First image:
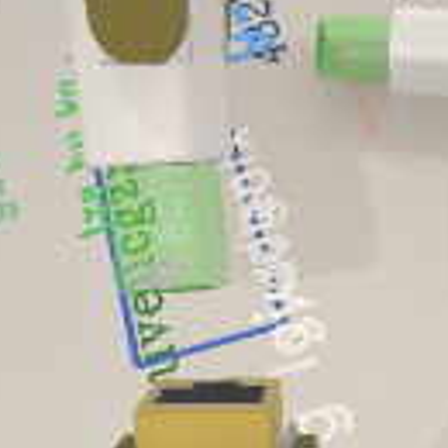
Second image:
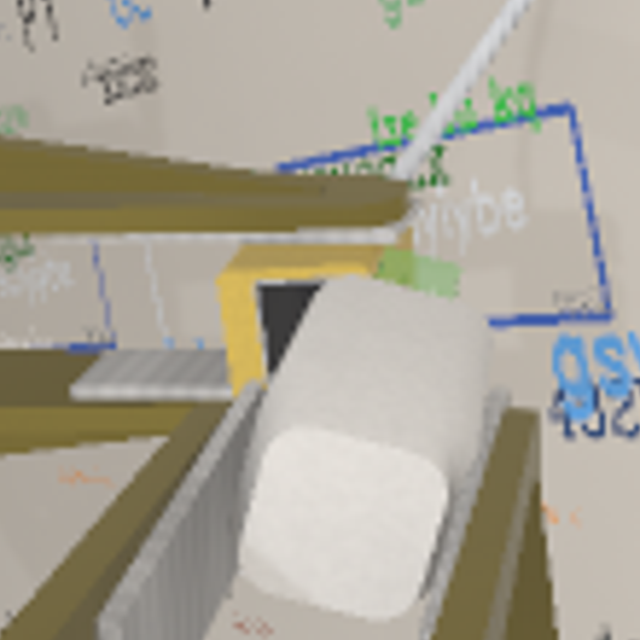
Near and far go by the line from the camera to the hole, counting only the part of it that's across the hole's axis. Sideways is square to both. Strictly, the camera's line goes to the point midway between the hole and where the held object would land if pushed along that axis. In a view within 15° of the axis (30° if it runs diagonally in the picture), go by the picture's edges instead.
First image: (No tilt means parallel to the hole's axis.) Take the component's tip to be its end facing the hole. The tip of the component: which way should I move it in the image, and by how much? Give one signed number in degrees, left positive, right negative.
3°
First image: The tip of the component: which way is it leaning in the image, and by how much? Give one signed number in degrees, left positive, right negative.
-3°
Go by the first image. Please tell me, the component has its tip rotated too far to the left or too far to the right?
Too far to the right.
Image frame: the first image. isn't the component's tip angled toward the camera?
yes
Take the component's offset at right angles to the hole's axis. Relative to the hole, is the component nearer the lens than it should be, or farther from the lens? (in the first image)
Farther
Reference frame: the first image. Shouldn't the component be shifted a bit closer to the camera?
Yes
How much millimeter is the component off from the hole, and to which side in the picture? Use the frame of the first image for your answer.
3.5 mm to the left
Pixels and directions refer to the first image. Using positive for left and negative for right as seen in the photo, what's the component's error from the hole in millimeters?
+3.5 mm
